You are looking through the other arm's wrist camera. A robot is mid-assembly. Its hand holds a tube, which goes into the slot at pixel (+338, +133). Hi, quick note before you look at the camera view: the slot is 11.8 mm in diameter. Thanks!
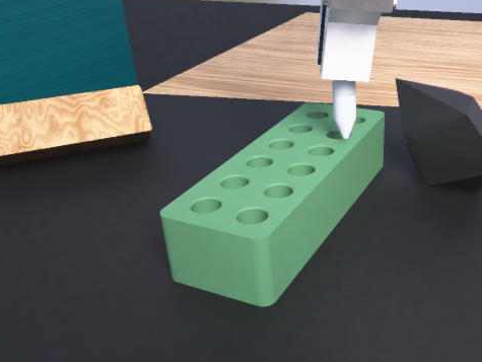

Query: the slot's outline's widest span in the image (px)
24 px
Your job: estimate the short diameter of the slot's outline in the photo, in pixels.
9 px
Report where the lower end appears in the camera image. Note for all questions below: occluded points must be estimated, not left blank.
(345, 138)
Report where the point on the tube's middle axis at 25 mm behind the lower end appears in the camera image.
(343, 84)
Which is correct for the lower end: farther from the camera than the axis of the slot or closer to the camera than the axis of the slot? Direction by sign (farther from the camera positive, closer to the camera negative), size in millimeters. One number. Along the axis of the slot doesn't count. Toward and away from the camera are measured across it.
-12
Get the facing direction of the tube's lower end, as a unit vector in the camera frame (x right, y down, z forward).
[0.05, 0.95, 0.29]
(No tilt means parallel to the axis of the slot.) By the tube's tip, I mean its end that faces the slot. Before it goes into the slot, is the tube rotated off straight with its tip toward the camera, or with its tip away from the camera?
It's rotated with its tip toward the camera.
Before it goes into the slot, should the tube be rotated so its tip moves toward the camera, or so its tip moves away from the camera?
It should be rotated so its tip moves away from the camera.
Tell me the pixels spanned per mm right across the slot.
2.0
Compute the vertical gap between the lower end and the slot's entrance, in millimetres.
3 mm
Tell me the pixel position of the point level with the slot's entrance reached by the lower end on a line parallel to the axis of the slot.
(345, 143)
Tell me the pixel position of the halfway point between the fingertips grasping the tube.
(341, 70)
